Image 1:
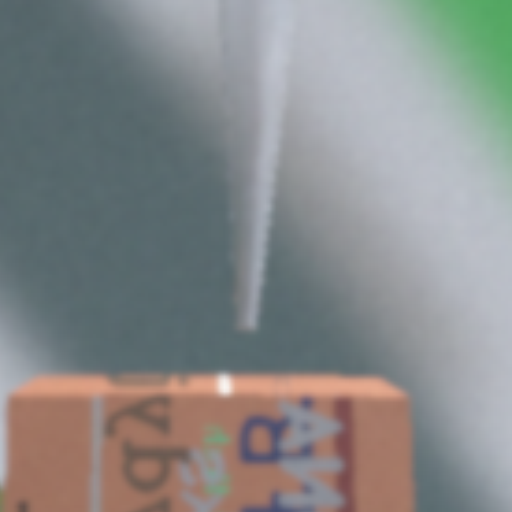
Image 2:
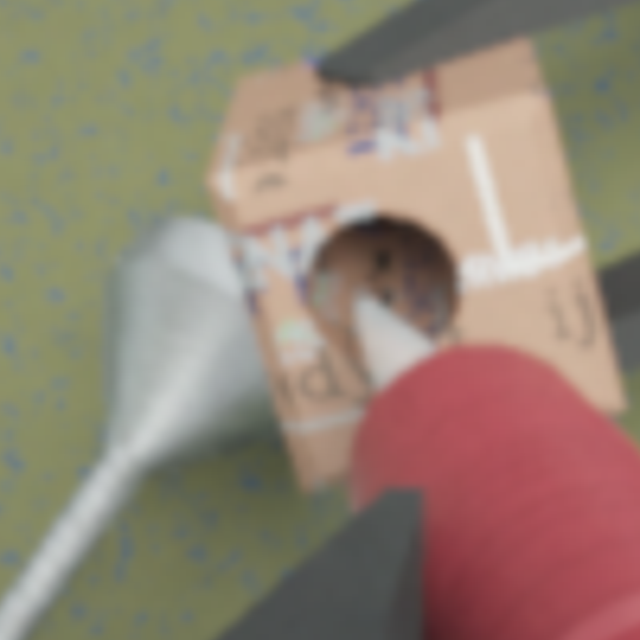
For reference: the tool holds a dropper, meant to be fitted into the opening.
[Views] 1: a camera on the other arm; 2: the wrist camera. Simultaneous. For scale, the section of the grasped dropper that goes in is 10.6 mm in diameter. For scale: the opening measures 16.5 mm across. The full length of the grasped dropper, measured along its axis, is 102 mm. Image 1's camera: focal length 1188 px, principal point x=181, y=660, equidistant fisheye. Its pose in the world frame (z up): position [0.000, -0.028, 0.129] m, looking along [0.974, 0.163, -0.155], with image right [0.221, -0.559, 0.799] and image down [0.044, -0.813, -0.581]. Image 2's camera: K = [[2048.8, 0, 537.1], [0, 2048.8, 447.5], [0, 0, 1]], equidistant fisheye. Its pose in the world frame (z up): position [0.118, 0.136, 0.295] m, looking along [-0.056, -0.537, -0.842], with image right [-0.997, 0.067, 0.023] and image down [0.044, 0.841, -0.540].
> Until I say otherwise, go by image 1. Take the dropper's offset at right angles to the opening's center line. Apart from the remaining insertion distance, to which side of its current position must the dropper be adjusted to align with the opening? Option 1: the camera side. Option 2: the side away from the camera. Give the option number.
1
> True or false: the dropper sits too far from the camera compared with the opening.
True
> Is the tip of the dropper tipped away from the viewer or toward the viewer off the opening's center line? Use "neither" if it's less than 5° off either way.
Away
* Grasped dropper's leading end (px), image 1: x=245, y=327
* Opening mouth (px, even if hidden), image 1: x=228, y=424
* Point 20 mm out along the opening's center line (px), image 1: x=226, y=251
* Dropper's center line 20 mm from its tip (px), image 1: x=252, y=153
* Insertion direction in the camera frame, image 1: [0.00, 1.00, -0.04]
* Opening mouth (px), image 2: x=383, y=289
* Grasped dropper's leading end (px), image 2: x=365, y=310
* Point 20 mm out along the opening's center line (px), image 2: x=382, y=355
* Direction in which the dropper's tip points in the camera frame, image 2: [-0.24, -0.29, 0.93]
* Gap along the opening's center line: 11.5 mm
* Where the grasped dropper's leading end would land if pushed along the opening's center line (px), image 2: x=366, y=274
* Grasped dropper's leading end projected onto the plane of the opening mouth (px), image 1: x=246, y=427
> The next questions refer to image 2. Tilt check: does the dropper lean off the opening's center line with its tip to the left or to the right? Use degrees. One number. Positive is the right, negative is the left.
-9.6
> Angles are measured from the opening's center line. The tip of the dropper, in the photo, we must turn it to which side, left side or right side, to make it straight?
right
